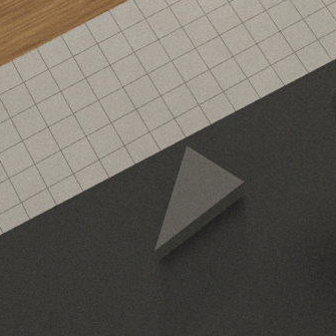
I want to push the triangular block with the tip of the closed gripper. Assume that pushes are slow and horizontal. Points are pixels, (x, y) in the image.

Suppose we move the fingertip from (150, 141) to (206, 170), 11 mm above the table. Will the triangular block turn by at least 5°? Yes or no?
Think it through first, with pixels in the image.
In the image, it goes mostly right.
The center of mass is at (196, 198).
The push's line passes above the center of mass.
Pushing right, above the center of mass, turns it clockwise.
Answer: Yes
